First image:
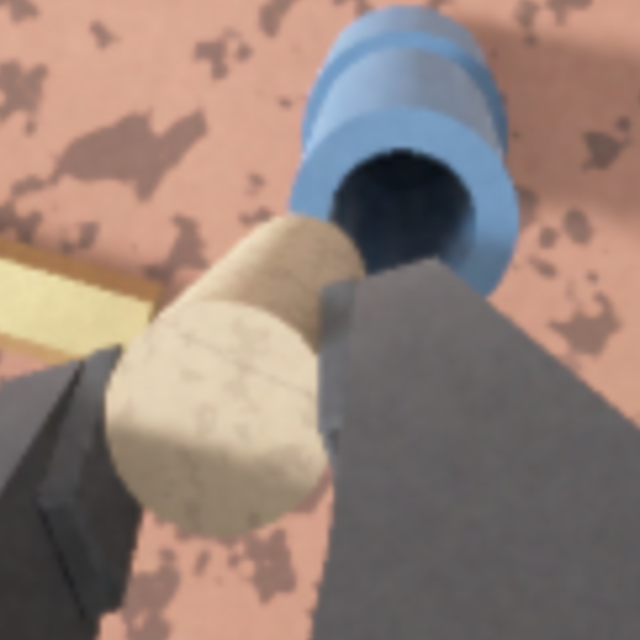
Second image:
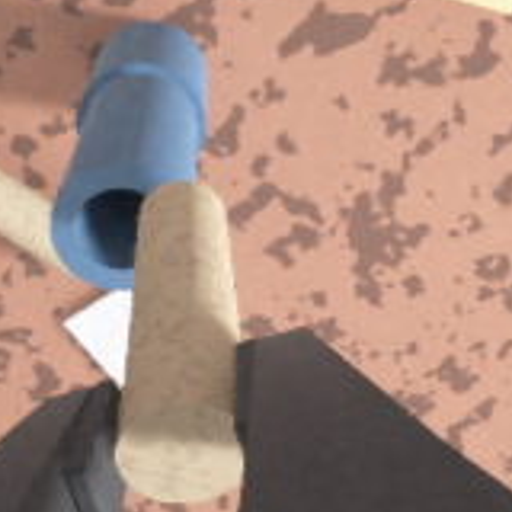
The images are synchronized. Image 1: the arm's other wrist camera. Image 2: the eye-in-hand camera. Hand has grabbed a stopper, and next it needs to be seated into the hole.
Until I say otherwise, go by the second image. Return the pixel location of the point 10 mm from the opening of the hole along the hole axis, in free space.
(115, 264)
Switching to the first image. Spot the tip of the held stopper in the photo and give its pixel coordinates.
(297, 282)
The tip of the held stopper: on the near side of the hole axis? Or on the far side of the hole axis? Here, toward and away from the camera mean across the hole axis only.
far side
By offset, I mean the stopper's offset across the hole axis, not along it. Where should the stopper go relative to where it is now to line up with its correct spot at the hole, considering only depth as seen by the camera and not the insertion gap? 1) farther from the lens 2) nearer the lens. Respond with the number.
2
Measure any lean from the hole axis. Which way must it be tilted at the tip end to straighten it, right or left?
left
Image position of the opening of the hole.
(402, 222)
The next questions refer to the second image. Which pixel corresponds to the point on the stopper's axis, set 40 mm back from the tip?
(185, 438)
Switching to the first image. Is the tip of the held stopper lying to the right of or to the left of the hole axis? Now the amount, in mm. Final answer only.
left, 8.3 mm
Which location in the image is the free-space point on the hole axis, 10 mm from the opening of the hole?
(401, 251)
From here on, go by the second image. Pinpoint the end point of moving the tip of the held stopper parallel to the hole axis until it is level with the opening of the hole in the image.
(183, 202)
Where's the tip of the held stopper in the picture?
(182, 216)
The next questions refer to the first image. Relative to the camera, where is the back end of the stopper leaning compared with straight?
Toward the camera
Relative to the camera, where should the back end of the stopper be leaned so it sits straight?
Away from the camera
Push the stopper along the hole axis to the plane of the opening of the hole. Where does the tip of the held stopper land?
(301, 267)
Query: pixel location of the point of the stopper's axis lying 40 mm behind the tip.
(224, 408)
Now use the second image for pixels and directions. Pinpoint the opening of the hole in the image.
(121, 229)
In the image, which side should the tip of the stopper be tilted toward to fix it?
Right
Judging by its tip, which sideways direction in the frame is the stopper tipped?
Left
